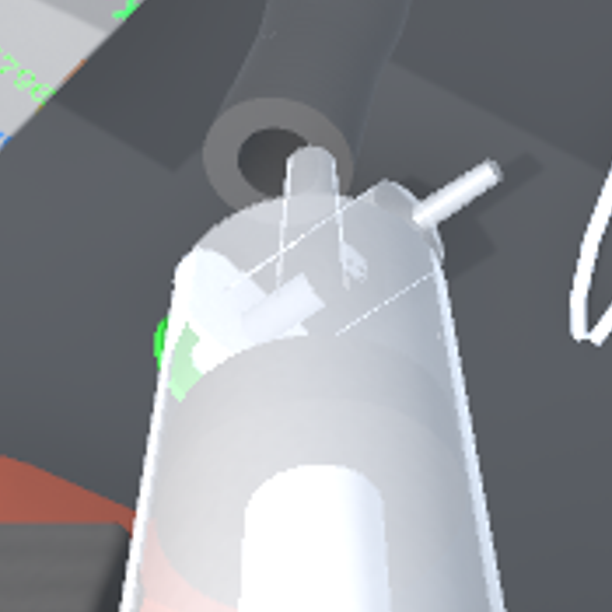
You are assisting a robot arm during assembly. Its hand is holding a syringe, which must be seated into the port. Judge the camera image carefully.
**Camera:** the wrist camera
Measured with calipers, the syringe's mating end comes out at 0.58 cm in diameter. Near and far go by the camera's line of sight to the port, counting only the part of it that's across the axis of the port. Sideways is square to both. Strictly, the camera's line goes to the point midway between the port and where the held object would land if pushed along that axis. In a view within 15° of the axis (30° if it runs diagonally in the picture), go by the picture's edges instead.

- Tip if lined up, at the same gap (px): [277, 166]
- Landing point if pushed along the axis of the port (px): [312, 163]
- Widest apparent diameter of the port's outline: 82 px
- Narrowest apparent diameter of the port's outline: 68 px
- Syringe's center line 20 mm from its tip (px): [312, 290]
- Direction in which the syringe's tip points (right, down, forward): [-0.17, -0.47, 0.86]
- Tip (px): [311, 166]

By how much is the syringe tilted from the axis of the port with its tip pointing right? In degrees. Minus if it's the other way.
-9

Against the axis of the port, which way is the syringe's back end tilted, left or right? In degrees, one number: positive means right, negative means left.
9
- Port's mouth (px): [278, 163]
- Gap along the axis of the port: 0.6 mm
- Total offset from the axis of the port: 3.3 mm
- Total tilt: 10 degrees
